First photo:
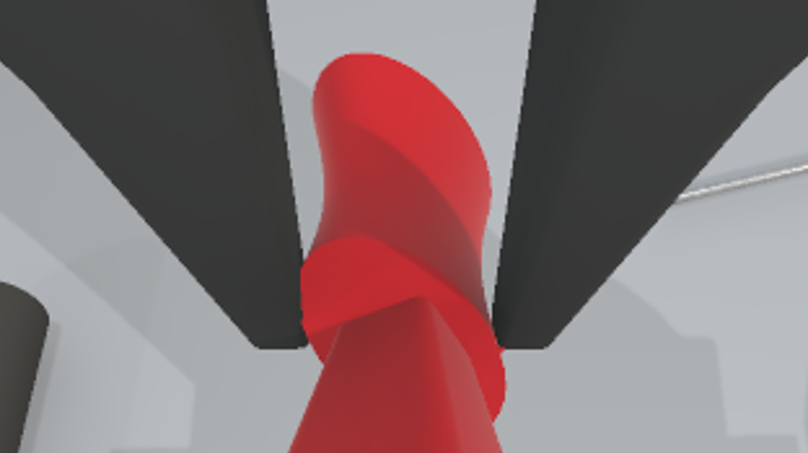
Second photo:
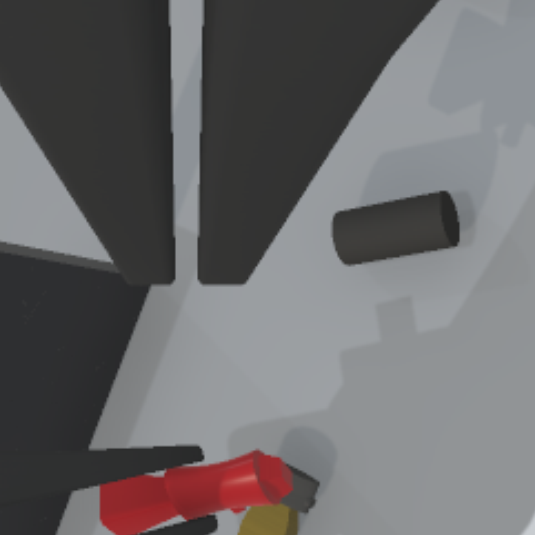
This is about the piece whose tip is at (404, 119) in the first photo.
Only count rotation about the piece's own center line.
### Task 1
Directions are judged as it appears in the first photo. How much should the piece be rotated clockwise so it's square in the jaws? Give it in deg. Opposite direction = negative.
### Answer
28
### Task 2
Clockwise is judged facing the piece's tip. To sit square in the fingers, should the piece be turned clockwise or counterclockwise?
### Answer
counterclockwise
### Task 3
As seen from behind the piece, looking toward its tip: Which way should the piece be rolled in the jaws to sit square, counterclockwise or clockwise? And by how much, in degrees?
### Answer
clockwise, 28 degrees
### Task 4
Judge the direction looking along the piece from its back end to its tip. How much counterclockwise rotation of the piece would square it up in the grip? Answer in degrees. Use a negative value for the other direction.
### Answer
-28
